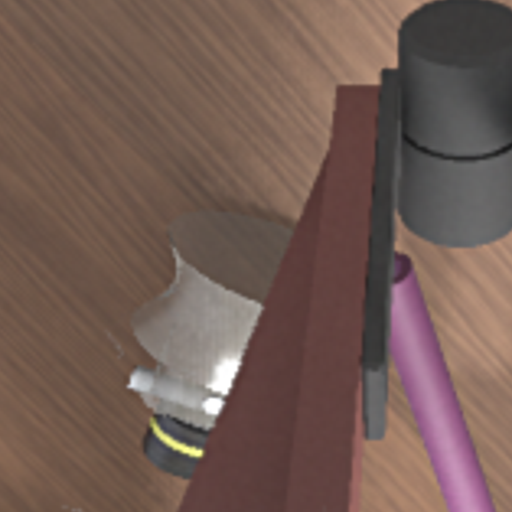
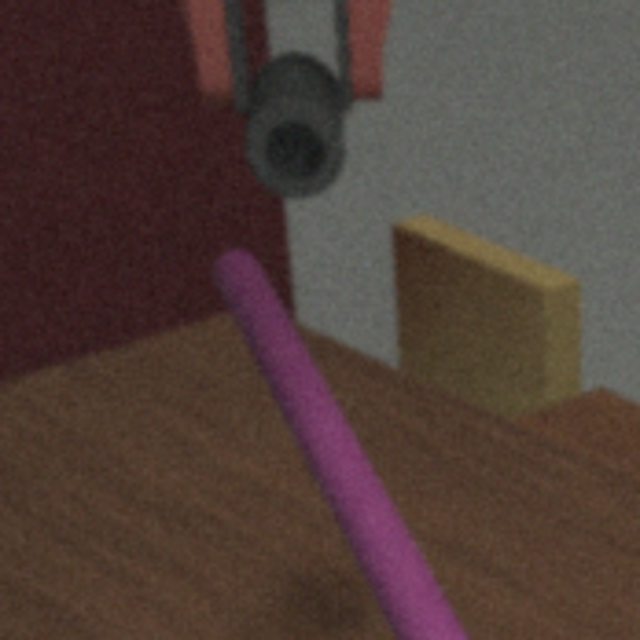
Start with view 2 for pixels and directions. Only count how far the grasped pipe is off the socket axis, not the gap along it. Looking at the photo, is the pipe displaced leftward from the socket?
Yes
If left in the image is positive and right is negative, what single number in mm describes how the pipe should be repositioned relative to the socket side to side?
-6.9 mm
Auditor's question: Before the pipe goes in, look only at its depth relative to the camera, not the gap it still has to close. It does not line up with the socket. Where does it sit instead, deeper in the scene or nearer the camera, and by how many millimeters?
Deeper in the scene, 11.5 mm
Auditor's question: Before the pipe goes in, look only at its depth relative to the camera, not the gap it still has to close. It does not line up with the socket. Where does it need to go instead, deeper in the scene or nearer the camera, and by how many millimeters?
Nearer the camera, 11.5 mm
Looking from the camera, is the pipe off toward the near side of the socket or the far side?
Far side
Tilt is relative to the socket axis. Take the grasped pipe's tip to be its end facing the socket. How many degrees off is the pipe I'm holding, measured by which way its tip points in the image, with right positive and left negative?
-14.8°
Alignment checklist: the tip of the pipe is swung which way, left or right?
left
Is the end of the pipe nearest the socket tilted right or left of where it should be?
left
